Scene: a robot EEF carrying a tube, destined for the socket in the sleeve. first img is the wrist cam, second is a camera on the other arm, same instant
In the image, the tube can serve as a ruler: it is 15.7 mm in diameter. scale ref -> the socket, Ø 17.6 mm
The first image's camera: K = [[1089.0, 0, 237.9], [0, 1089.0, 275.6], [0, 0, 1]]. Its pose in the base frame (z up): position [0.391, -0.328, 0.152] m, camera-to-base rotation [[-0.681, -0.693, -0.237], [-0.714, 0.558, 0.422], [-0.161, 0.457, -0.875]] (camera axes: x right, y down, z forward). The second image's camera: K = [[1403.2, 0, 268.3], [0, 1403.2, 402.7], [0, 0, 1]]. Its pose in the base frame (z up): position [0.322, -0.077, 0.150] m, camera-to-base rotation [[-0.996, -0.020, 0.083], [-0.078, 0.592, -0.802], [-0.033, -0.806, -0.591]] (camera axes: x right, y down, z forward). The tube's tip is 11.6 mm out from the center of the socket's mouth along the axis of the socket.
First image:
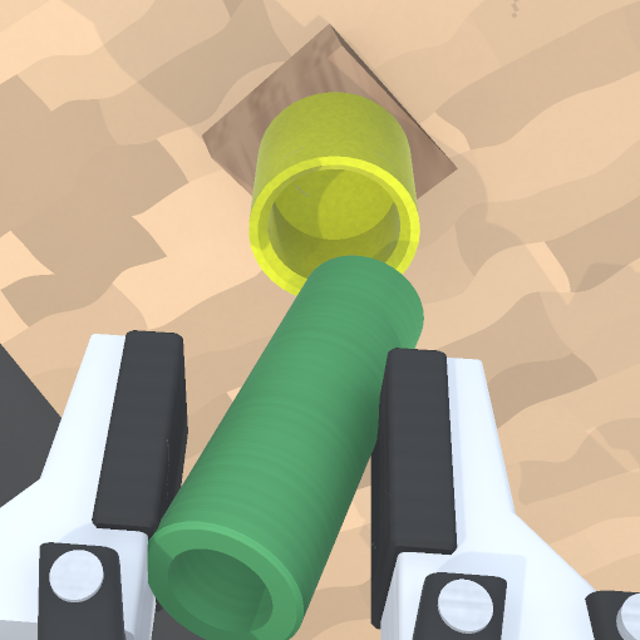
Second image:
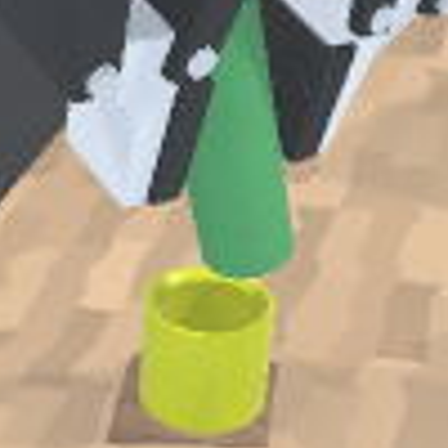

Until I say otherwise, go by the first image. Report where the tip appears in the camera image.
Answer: x=361, y=310
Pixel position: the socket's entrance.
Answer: x=333, y=233
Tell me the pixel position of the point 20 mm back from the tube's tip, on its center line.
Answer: x=313, y=405
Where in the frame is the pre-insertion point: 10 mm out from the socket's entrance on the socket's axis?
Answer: x=333, y=273
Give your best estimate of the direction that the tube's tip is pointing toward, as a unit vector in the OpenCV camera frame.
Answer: [0.36, -0.50, 0.79]
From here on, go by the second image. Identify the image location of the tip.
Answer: x=247, y=246
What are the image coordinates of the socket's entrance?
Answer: x=209, y=300
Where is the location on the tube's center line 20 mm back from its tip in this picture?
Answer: x=229, y=150
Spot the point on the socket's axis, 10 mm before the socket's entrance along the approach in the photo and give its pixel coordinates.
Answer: x=213, y=250
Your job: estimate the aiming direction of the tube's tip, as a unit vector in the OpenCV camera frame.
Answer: [0.13, 0.67, 0.73]
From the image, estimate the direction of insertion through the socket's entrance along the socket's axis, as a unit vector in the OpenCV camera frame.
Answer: [-0.09, 0.80, 0.60]
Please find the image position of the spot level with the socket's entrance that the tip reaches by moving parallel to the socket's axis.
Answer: x=242, y=304
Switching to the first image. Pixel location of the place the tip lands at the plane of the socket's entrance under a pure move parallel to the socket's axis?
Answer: x=360, y=261
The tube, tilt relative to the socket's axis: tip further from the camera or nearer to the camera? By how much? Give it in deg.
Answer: 1 deg further
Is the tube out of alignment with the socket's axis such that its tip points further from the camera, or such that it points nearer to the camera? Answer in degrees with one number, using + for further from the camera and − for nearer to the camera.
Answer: 1
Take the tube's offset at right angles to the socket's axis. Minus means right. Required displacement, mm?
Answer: 3.4 mm
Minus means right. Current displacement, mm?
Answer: -3.4 mm
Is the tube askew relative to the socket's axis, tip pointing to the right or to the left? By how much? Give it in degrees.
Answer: 17 deg right
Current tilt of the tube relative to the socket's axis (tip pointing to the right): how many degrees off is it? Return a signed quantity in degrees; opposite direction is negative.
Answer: 17
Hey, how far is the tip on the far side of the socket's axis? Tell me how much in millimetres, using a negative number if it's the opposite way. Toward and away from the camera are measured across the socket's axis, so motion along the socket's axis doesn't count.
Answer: 4.5
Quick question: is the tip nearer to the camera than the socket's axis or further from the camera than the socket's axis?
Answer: Further
